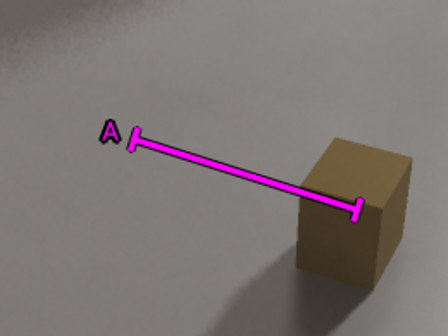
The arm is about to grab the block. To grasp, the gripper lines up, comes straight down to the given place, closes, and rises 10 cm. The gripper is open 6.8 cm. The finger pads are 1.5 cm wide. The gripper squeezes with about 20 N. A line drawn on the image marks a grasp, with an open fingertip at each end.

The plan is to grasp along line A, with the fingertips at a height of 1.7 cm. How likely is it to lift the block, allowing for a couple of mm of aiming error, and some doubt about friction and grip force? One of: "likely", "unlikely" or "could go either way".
unlikely
